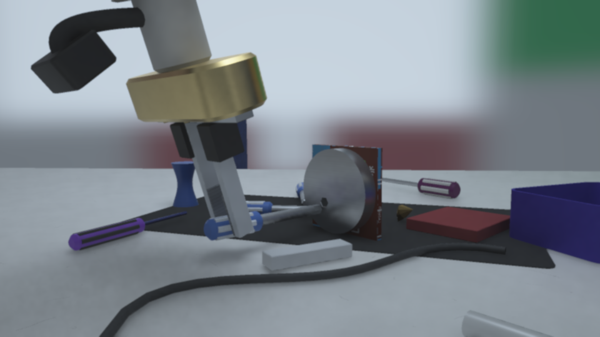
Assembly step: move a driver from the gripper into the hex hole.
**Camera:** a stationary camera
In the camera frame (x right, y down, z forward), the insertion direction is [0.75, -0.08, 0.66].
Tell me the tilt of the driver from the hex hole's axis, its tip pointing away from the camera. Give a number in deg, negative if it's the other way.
0

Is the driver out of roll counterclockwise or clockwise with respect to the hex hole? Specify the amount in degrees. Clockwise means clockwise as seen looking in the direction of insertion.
Can't tell exactly from this view: probably between 23° clockwise and 12° counterclockwise. I'd look again from closer, or from another side.

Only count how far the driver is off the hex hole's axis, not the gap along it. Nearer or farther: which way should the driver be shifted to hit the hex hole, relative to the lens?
Nearer

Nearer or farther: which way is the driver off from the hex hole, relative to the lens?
Farther

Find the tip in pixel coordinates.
[318, 208]

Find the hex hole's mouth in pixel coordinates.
[324, 202]

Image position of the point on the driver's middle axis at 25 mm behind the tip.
[300, 212]

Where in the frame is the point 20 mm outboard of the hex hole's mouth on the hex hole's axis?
[309, 205]

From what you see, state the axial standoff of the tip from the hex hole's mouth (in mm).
2.3

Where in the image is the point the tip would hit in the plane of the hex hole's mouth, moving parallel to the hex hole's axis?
[320, 208]
